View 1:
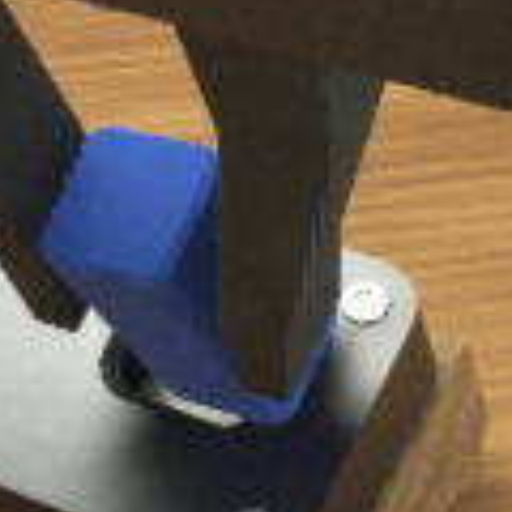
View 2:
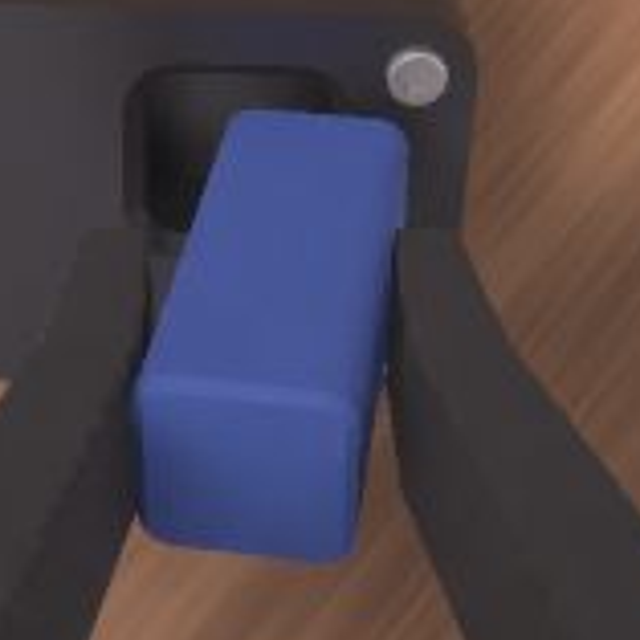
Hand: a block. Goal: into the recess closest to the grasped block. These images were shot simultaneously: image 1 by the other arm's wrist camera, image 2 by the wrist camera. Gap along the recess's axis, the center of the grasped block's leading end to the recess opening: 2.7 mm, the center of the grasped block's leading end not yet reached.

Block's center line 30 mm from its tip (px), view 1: (156, 238)
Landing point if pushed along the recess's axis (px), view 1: (259, 361)
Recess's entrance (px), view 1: (202, 337)
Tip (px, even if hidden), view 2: (316, 187)
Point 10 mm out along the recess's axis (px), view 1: (185, 304)
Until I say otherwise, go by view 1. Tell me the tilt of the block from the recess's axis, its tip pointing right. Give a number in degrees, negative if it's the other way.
7
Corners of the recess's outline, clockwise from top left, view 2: (143, 81), (334, 86), (324, 246), (143, 241)
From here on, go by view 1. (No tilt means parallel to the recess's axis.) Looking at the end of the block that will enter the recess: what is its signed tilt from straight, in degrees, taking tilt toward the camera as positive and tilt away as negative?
6°
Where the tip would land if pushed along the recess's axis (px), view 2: (315, 171)
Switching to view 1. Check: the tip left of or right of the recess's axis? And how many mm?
Right, 4.4 mm
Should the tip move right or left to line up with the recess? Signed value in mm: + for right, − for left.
-4.4
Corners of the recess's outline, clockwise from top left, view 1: (169, 252), (302, 297), (237, 426), (105, 377)
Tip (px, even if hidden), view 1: (254, 352)
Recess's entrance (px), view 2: (236, 165)
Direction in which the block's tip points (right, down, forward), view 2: [0.17, -0.52, 0.84]
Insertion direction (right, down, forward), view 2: [0.00, -0.51, 0.86]
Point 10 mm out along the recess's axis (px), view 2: (235, 225)
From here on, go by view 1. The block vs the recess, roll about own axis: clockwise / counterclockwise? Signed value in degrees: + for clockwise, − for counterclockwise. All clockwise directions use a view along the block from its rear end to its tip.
-2
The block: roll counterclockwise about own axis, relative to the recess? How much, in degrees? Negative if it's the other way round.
2
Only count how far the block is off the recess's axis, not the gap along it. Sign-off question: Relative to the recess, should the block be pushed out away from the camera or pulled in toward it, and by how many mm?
Out away from the camera, 5.7 mm
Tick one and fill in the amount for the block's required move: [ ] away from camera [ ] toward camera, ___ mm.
Away from camera, 5.7 mm
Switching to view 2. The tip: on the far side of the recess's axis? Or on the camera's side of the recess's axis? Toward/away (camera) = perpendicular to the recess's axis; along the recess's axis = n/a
Far side
